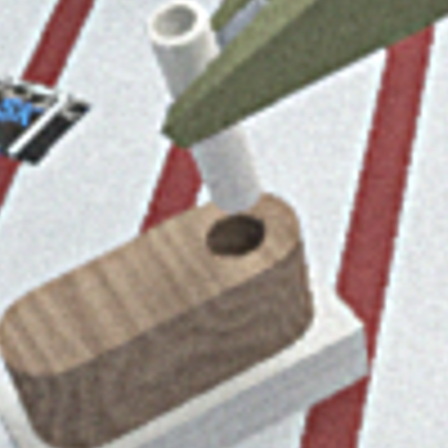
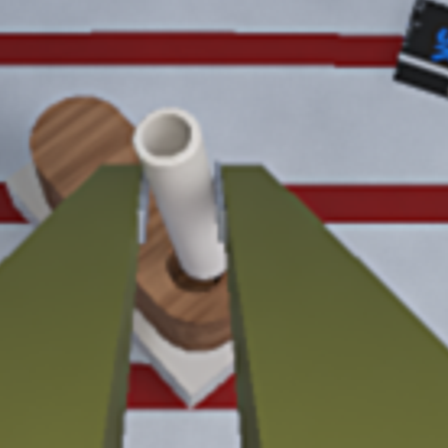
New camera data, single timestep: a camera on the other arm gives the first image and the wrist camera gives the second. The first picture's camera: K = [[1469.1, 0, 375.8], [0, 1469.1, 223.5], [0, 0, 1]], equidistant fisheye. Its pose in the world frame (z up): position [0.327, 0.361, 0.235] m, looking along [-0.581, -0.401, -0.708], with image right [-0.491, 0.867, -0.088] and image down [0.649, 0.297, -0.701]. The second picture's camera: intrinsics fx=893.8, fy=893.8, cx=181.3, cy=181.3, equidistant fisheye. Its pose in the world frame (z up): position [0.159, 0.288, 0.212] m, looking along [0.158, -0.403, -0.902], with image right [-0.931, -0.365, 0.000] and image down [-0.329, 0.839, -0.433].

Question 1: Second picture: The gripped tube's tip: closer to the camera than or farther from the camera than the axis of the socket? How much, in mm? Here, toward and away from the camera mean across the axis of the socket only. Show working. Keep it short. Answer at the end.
The second picture: tip at [205, 254], socket at [195, 265]
The first picture: tip at [236, 190], socket at [235, 234]
Let g be the gap along the axis, d the offset away from the second picture's camera, and s the offset to the right in the second picture
s ≈ 1.8 mm
In the second picture it looks 2.2 mm out along the axis: 0.35 g + 0.94 d - 0.01 s = 2.2
In the first picture it looks 8.0 mm out along the axis: 0.71 g + 0.29 d + 0.64 s = 8.0
Solving: g = 10.2 mm, d = -1.5 mm
Answer: closer, 1.5 mm

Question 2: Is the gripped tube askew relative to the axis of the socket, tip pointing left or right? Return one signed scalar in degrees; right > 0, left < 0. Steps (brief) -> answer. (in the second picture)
Tip at [205, 254]
30 mm back along its center line: [182, 183]
If it were straight, that would be at [209, 189]
The difference has a component of 27.9 px left
At about 6.06 px/mm, that's 27.9 / 6.06 = 4.6 mm
Its upper end leans asin(4.6 / 30) = 9° that way, so its tip points right
Answer: 9

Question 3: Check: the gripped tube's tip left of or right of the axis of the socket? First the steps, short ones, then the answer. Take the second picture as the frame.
Tip at [205, 254], socket at [195, 265]
Gap along the axis ≈ 10.2 mm
Pushed straight in, it lands at [204, 272]
Its miss has a component of 9.0 px right
Scale that way ≈ 4.85 px/mm
Offset = 9.0 / 4.85 = 1.9 mm
Answer: right
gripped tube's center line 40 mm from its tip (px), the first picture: [183, 44]
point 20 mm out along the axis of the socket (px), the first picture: [218, 157]
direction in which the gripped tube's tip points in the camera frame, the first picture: [0.15, 0.59, 0.80]
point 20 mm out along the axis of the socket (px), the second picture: [196, 227]
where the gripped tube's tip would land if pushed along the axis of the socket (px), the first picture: [244, 228]

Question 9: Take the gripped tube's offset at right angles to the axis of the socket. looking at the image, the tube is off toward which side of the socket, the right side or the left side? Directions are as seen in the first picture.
the right side

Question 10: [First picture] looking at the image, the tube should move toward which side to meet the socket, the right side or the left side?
the left side
